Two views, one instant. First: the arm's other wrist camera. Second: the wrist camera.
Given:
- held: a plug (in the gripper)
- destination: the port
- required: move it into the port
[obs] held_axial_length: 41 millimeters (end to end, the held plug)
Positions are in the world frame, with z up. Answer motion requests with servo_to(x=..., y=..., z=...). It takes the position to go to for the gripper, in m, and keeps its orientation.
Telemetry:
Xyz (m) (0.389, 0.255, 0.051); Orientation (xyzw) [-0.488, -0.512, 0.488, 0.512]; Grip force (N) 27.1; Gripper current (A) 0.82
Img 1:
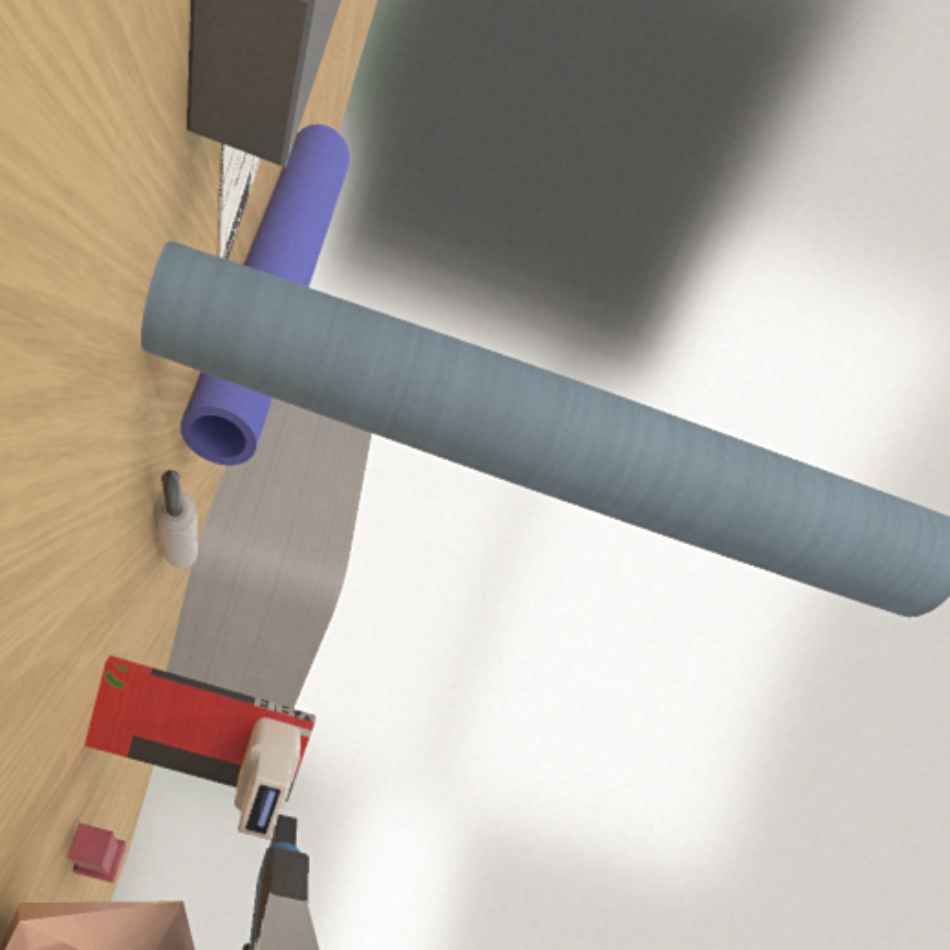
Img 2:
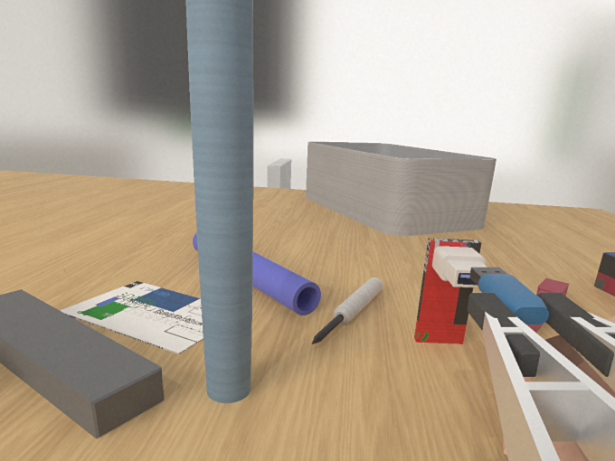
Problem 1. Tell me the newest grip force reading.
27.1 N
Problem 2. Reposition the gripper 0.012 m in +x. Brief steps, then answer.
Now at (0.389, 0.255, 0.051)
Move by (0.012, 0.000, 0.000)
x: 0.389 + 0.012 = 0.401
y: 0.255 + 0.000 = 0.255
z: 0.051 + 0.000 = 0.051
So: servo_to(x=0.401, y=0.255, z=0.051)
